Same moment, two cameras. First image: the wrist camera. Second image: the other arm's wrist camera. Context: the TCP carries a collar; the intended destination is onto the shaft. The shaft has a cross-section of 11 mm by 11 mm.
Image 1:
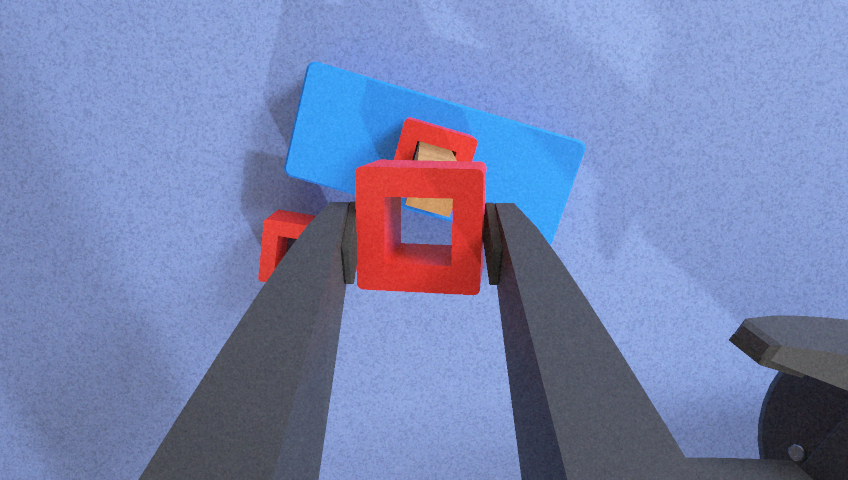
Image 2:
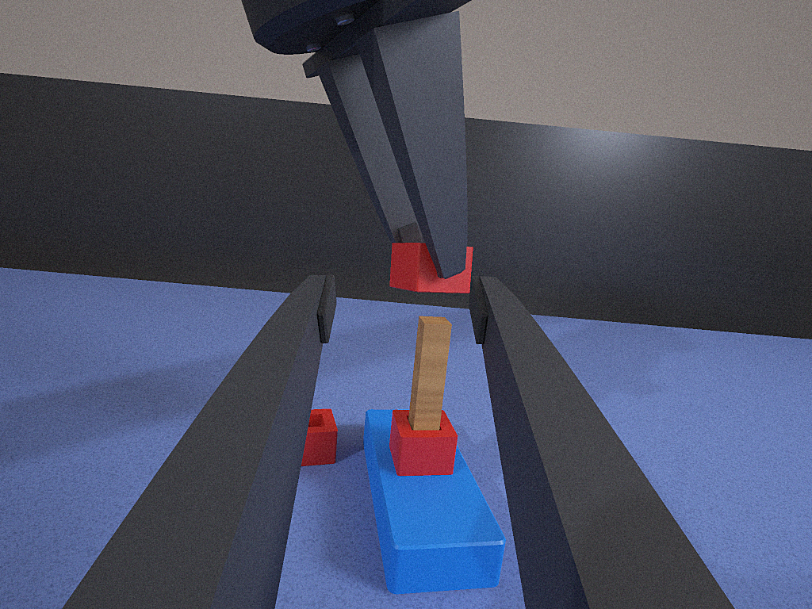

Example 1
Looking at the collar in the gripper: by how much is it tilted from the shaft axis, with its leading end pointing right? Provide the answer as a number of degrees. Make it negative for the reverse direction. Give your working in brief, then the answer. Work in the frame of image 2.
Leading end at (428, 290)
10 mm back along its center line: (430, 264)
If it were straight, that would be at (431, 264)
The difference has a component of 1.0 px left
At about 2.57 px/mm, that's 1.0 / 2.57 = 0.4 mm
Its rear end leans asin(0.4 / 10) = 2° that way, so its leading end points right
=> 2
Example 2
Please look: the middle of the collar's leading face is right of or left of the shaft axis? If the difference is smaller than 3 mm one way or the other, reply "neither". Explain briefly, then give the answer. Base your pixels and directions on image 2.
Leading end at (428, 290), shaft at (435, 320)
Gap along the axis ≈ 12.2 mm
Pushed straight on, it lands at (425, 319)
Its miss has a component of 9.6 px left
Scale that way ≈ 2.51 px/mm
Offset = 9.6 / 2.51 = 3.8 mm
=> left
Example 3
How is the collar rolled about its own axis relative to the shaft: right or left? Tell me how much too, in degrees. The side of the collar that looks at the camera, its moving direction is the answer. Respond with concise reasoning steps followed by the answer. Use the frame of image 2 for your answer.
Across its leading end, its midline runs from (401, 289) to (454, 290)
Matched to the shaft, that would run from (398, 288) to (457, 291)
So it's rolled about 16° right
=> right, 16 deg
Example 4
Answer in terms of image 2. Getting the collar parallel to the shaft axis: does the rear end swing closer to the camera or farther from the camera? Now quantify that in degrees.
closer, 8 deg
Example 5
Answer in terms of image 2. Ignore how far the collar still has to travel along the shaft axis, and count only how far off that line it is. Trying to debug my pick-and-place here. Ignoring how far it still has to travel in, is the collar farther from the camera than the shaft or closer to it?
Closer
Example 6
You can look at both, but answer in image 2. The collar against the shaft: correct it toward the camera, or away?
away
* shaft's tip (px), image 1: (434, 189)
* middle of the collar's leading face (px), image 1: (429, 215)
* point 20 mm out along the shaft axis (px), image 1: (435, 205)
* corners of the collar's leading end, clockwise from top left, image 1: (375, 159), (486, 161), (482, 270), (376, 265)
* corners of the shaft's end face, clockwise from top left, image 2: (418, 315), (444, 317), (451, 324), (424, 323)
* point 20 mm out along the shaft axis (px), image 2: (440, 271)
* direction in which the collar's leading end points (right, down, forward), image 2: [-0.06, 0.99, 0.10]
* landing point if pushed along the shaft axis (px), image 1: (429, 205)
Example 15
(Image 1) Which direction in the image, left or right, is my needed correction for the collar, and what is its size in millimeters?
Right, 1.1 mm
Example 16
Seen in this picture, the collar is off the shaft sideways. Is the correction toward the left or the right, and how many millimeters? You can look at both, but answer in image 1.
Toward the right, 1.1 mm
